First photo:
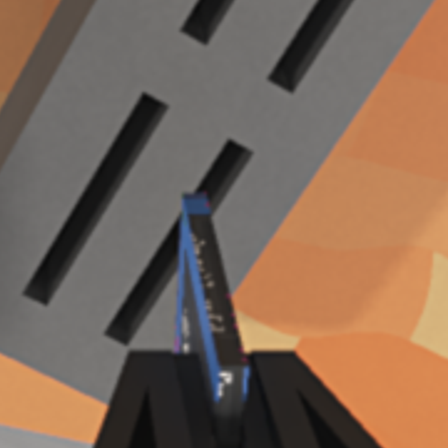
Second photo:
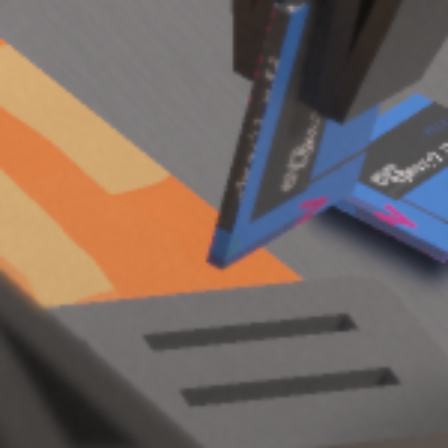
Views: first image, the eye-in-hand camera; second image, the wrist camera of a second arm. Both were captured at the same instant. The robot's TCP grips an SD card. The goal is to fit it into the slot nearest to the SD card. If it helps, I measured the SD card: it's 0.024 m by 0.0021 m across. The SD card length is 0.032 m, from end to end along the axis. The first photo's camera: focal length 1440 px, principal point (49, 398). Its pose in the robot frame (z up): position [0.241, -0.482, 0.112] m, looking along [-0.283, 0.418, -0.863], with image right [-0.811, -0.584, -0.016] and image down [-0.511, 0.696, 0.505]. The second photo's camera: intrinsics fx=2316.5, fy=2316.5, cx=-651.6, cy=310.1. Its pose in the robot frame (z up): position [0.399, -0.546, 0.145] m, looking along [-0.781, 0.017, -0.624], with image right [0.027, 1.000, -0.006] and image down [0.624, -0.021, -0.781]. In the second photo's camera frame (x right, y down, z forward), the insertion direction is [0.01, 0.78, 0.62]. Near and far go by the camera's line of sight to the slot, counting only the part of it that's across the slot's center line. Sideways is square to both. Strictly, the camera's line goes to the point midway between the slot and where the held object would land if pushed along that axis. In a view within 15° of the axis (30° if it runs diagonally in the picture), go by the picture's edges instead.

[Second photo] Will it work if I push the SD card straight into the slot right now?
Not yet. Twist the SD card 28.7° clockwise, as seen from its rear end. Then guide it straight in.
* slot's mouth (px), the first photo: (175, 246)
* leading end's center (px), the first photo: (187, 311)
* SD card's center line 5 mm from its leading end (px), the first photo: (191, 337)
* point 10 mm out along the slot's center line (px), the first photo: (182, 289)
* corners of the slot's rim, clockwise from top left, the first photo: (228, 137), (254, 152), (127, 346), (102, 334)
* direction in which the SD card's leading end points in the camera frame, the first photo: [0.00, -0.51, 0.86]
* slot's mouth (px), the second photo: (250, 332)
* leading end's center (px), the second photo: (281, 227)
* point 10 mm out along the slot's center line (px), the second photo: (272, 262)
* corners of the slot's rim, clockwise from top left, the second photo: (141, 334), (347, 313), (359, 329), (152, 351)
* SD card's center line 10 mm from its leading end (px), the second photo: (302, 151)
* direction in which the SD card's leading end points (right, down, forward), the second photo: [0.01, 0.79, 0.61]
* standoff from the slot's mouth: 14.8 mm
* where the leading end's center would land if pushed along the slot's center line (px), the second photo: (249, 331)
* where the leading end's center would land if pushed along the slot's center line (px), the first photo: (177, 246)
